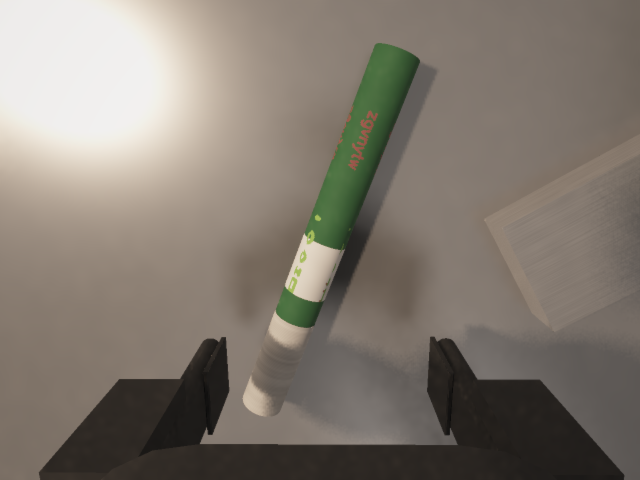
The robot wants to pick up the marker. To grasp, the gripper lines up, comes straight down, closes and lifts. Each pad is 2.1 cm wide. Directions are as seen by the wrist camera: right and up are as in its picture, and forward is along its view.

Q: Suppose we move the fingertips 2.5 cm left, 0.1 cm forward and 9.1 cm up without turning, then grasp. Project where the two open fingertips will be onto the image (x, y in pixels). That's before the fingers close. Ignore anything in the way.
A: (156, 101) and (354, 99)

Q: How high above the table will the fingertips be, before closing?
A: 0.6 cm

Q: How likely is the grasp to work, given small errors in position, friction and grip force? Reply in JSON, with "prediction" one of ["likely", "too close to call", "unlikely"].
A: {"prediction": "unlikely"}
